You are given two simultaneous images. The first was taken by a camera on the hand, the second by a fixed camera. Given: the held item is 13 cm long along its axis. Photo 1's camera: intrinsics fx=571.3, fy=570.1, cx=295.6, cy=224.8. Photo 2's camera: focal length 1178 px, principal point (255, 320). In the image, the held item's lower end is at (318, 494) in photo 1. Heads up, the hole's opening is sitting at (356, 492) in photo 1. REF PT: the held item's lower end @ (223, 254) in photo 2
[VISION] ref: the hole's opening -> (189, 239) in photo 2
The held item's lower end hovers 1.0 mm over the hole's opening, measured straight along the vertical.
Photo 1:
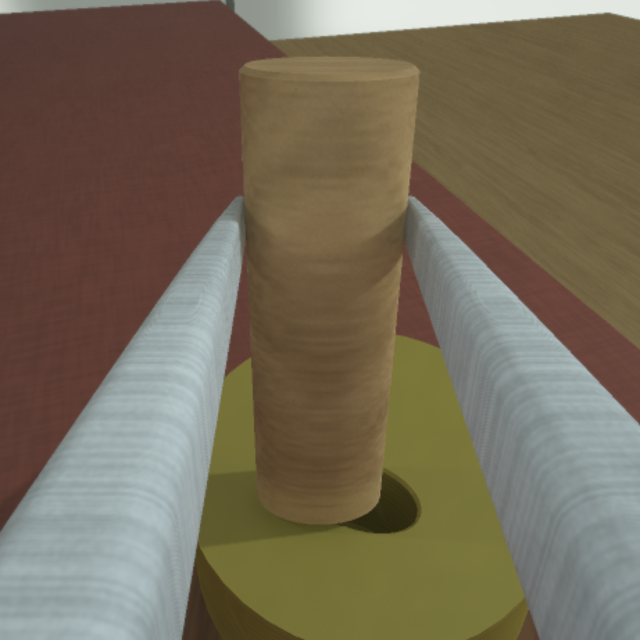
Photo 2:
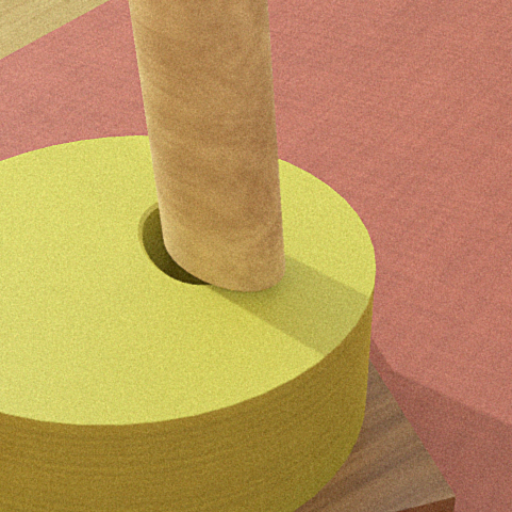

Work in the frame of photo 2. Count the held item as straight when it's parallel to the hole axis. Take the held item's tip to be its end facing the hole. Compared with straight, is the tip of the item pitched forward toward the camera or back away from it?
The tip is pitched back away from the camera.

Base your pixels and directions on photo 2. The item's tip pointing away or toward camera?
away

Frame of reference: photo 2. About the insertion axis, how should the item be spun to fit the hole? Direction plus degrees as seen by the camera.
CW 22°

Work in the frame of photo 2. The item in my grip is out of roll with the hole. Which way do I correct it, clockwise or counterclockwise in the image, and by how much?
Clockwise, by 22°.

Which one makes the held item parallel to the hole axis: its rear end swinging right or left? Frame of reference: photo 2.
right

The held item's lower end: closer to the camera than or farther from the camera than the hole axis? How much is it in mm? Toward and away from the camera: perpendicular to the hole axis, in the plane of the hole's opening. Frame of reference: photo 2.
8.7 mm closer

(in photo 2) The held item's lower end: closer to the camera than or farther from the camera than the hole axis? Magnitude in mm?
8.7 mm closer

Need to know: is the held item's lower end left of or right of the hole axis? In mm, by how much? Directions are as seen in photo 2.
8.3 mm right

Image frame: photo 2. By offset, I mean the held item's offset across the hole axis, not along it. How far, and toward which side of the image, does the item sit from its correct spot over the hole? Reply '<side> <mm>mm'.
right 8.3mm
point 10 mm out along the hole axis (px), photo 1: (357, 471)
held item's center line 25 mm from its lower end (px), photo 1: (319, 435)
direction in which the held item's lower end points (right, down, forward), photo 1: [0.00, 0.90, 0.44]
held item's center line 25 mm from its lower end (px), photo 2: (214, 167)
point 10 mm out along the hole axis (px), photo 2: (187, 204)
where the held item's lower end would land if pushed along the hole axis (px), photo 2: (223, 258)
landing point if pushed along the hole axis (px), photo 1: (318, 496)

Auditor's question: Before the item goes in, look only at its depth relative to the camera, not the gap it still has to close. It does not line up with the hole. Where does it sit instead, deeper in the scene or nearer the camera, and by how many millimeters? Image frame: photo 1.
Nearer the camera, 2.4 mm
